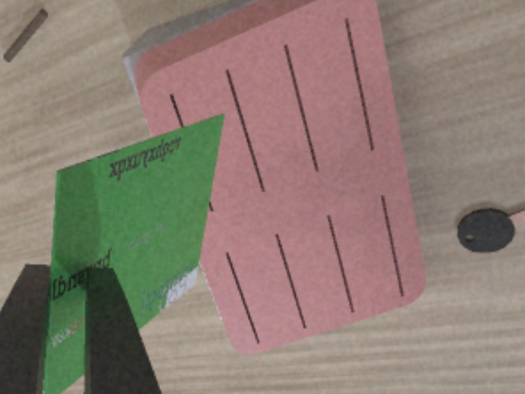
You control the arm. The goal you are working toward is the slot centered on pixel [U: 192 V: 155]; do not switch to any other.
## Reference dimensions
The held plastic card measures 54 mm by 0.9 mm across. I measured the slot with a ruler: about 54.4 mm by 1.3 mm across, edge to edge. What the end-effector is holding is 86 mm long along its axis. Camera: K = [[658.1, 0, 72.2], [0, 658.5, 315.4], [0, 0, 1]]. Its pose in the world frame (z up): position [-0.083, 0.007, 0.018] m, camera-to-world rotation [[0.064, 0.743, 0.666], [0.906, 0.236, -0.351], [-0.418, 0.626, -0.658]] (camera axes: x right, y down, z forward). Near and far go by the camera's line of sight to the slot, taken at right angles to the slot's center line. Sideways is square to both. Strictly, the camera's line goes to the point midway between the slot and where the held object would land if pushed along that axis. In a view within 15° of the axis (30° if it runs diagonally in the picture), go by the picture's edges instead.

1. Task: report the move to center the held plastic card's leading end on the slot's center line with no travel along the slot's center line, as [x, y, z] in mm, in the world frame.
[11.1, 6.2, -0.7]

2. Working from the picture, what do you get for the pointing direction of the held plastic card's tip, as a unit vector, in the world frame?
[0.27, 0.14, -0.95]

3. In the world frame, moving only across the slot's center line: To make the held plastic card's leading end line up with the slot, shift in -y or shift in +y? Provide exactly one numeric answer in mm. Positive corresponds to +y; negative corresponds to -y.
6.2

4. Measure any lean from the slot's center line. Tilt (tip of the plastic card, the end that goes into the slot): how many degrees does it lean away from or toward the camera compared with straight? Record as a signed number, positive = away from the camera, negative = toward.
21°

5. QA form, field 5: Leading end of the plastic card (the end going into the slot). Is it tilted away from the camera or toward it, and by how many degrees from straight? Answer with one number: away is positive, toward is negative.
21°

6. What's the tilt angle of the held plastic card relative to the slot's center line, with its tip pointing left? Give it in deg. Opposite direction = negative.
-25

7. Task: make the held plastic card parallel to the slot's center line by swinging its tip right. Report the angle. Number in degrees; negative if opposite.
-25

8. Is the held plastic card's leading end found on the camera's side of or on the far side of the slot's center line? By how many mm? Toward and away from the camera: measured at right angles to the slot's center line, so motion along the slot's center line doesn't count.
12.7 mm to the camera's side

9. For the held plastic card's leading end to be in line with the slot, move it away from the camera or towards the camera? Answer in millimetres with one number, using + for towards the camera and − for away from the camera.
-12.7

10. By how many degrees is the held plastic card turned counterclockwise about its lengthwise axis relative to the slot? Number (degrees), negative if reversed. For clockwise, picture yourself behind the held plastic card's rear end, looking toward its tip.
-26

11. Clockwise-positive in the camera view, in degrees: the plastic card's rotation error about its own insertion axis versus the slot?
26°

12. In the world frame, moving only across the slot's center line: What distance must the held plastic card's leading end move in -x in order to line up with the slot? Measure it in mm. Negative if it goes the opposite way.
-11.1
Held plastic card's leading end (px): [208, 203]
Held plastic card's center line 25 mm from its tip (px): [173, 224]
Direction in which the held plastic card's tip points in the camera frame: [0.54, -0.36, 0.76]
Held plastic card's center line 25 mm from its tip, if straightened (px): [222, 239]
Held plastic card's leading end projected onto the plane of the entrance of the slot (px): [178, 129]
